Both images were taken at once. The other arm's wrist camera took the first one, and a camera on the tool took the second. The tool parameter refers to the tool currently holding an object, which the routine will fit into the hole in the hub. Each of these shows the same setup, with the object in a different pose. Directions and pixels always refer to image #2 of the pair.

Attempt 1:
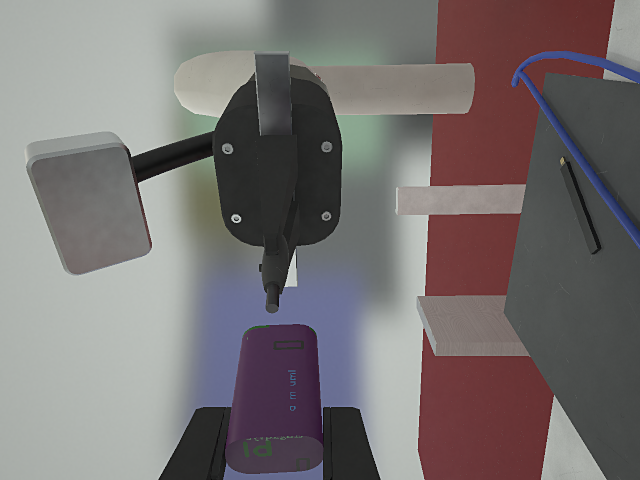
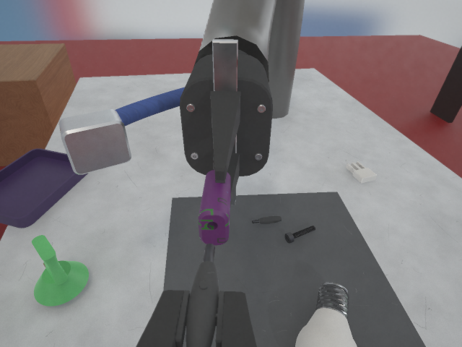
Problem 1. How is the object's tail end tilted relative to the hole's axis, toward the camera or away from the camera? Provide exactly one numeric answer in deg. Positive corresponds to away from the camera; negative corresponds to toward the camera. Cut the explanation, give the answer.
0
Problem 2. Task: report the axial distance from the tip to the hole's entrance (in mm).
11

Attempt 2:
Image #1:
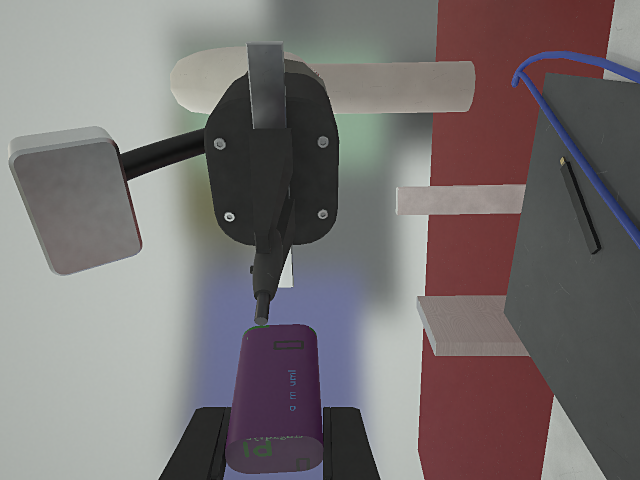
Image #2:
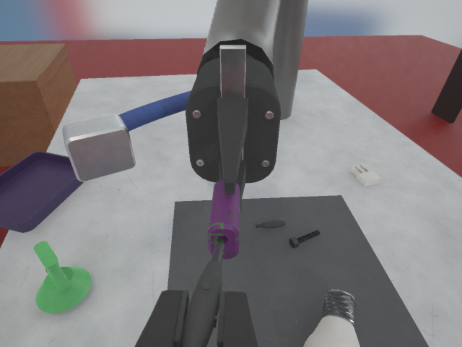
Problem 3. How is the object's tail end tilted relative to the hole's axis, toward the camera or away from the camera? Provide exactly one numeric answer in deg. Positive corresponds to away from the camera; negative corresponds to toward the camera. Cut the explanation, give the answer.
+3
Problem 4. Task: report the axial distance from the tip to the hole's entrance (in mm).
6

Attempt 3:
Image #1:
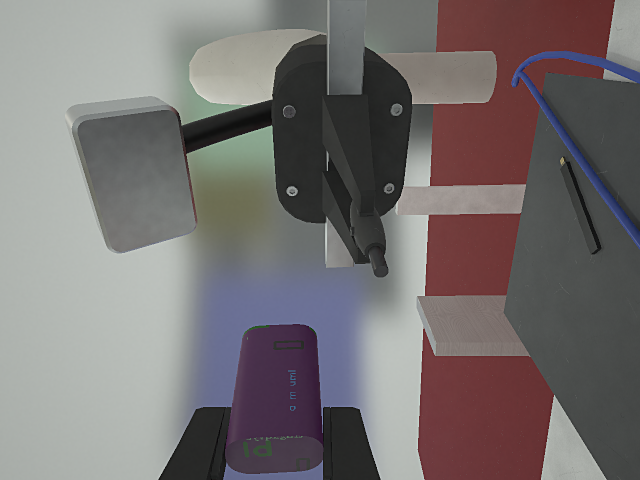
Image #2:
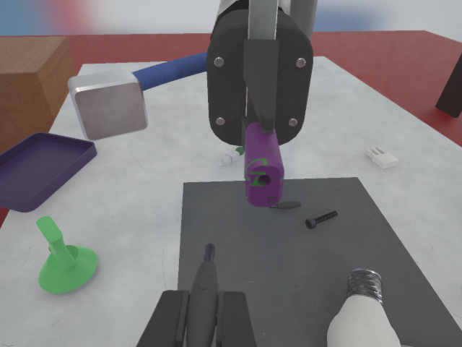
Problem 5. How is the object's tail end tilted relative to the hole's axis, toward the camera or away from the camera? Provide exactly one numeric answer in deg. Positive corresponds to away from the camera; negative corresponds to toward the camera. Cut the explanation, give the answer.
-1
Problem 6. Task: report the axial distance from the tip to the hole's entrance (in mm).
3

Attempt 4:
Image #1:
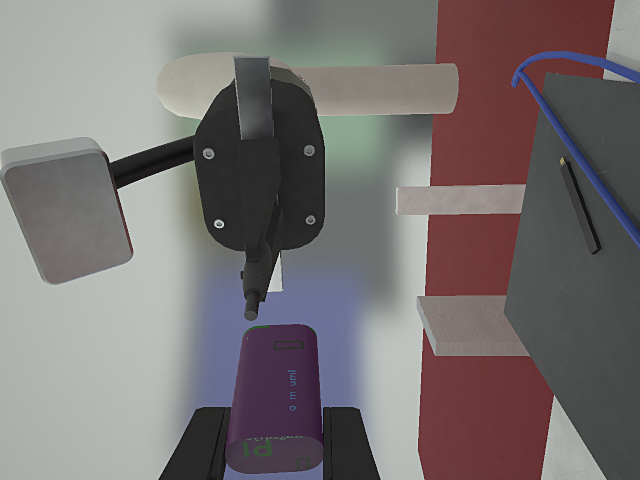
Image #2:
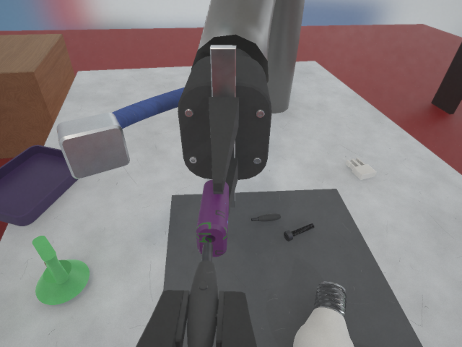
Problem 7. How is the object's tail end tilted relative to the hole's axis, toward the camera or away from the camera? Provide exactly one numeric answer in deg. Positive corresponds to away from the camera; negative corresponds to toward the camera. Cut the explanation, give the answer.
0
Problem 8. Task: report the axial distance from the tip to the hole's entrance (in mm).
8

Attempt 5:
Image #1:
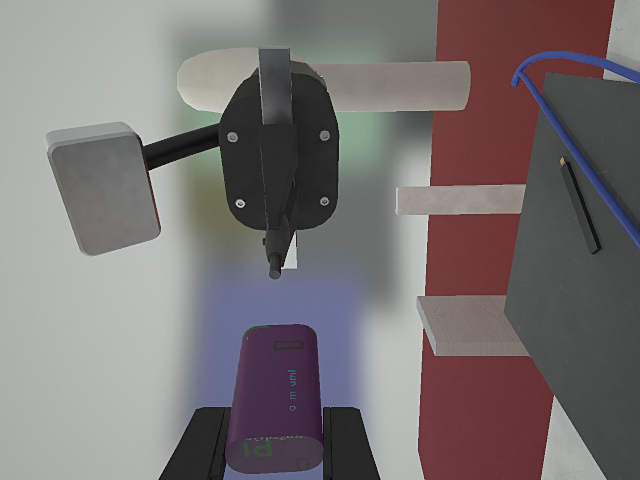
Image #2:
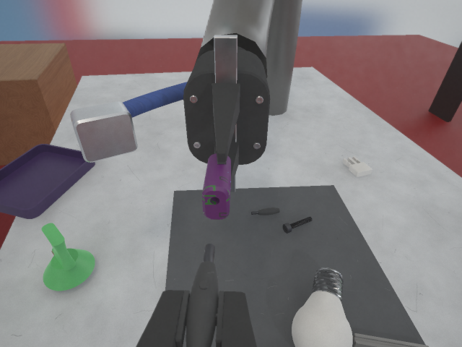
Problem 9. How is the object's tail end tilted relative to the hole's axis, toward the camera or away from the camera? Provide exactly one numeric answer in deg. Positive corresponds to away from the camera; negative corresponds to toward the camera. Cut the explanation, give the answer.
0
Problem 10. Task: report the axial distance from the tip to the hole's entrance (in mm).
26
